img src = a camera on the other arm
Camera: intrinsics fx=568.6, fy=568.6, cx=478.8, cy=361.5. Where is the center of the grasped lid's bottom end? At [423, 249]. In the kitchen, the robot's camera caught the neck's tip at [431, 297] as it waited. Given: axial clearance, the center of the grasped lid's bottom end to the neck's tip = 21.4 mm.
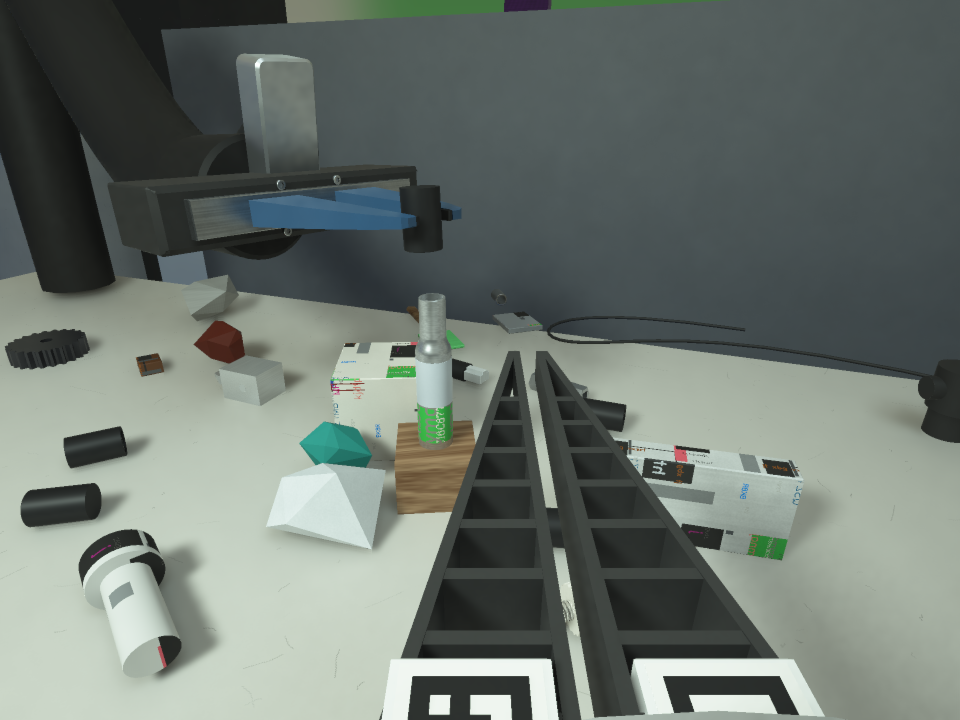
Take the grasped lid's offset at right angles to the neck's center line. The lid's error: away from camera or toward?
Away from the camera.
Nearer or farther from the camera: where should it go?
nearer
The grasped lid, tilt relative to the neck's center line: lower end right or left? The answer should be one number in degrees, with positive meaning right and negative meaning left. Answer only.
+2
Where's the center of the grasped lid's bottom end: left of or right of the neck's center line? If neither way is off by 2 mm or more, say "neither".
Left
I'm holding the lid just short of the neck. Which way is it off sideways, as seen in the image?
Left.
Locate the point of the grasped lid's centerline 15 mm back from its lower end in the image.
[421, 215]
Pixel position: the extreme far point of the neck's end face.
[431, 293]
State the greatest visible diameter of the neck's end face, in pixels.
27
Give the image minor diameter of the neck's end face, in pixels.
8
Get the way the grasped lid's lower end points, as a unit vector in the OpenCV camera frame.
[0.03, 0.93, 0.37]
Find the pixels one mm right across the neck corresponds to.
2.2
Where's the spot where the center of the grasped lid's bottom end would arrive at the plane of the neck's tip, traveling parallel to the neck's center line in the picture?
[425, 295]
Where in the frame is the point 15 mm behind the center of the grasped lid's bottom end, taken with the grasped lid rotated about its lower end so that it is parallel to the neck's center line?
[422, 215]
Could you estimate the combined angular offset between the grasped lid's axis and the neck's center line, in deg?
3
